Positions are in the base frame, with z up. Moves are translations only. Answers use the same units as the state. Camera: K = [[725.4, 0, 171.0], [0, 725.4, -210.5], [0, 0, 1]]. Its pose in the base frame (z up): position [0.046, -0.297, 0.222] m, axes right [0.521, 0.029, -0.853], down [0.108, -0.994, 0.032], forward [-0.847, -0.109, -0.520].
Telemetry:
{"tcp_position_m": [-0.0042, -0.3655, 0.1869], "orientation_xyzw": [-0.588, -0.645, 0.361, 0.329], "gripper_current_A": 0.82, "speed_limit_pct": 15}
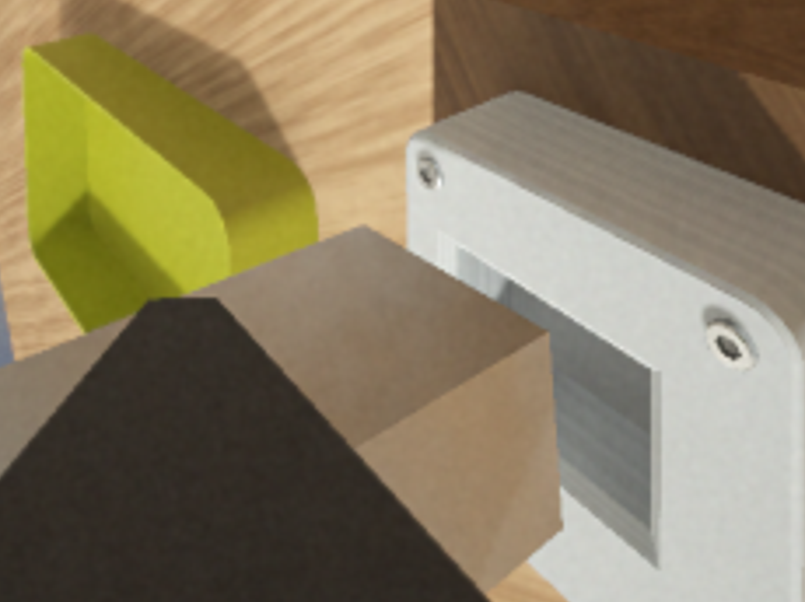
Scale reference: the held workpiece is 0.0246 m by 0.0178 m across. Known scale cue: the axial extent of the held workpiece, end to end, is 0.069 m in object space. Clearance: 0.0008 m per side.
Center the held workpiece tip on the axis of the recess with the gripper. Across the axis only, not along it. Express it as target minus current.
[-0.0019, -0.0149, 0.0000]

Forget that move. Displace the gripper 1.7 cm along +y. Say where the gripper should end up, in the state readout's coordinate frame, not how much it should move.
[-0.0042, -0.3485, 0.1869]

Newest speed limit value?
15%
